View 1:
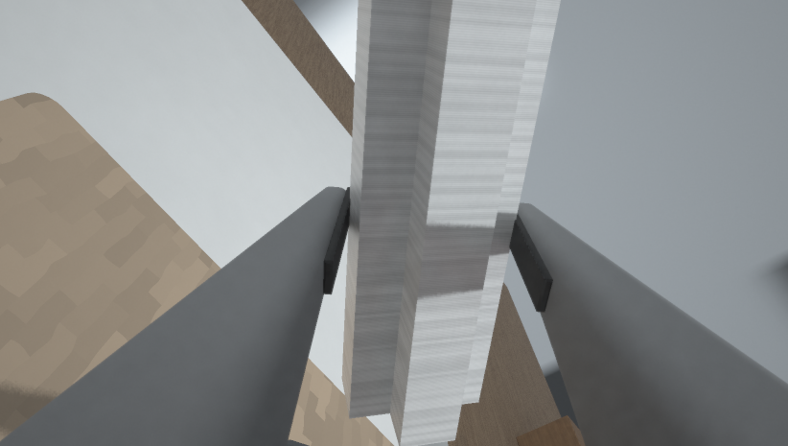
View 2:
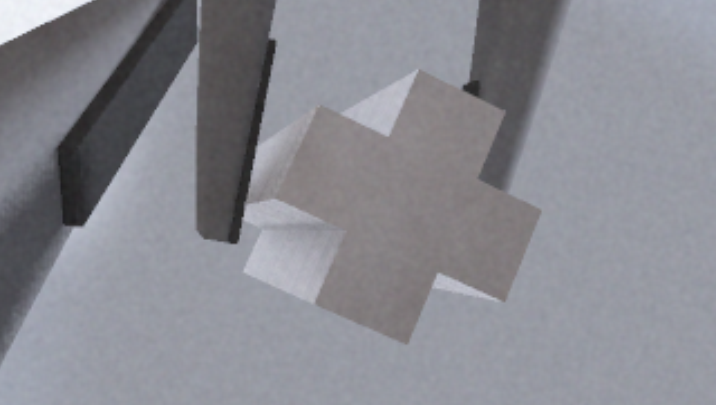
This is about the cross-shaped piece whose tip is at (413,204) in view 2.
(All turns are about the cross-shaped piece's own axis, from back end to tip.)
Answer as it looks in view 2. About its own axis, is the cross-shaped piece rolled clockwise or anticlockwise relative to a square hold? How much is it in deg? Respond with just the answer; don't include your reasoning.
Clockwise, 15°
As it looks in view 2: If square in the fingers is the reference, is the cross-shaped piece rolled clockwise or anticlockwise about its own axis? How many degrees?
Clockwise, 15°
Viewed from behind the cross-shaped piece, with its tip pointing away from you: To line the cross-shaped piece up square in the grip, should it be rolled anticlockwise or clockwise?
Clockwise
